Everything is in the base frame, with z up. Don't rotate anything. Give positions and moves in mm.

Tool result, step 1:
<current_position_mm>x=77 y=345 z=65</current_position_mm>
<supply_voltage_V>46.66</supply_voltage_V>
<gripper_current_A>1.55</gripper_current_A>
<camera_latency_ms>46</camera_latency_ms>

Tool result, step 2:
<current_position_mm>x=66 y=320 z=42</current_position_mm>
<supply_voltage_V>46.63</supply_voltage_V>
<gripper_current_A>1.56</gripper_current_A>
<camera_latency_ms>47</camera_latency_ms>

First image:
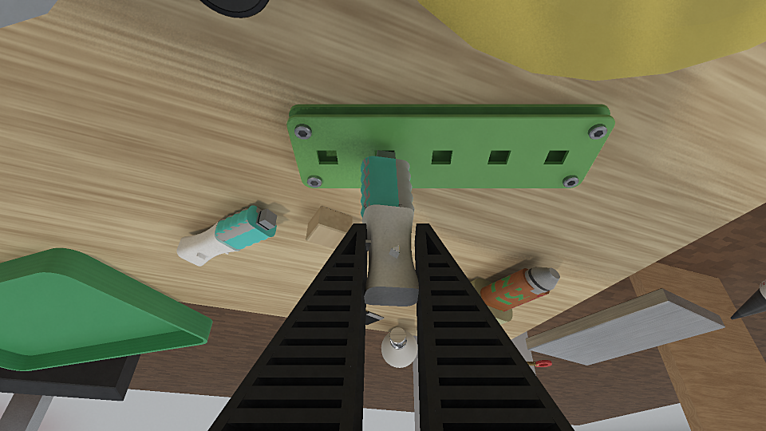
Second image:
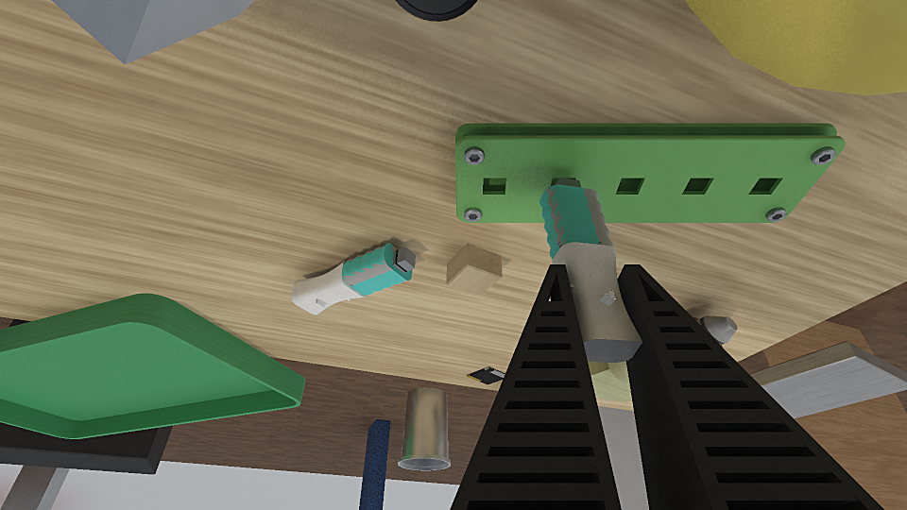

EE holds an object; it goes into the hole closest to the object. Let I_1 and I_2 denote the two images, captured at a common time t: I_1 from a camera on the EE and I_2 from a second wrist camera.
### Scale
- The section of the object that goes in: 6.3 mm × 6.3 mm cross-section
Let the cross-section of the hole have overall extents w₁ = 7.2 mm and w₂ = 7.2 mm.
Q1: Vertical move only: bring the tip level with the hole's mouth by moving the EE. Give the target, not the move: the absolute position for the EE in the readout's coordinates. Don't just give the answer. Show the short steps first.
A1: Now at x=66 y=320 z=42
Move by x=0 y=0 z=-3
x: 66 + 0 = 66
y: 320 + 0 = 320
z: 42 - 3 = 39
Answer: x=66 y=320 z=39
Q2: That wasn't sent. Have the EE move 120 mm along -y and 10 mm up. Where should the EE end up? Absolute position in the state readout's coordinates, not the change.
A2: x=66 y=200 z=52
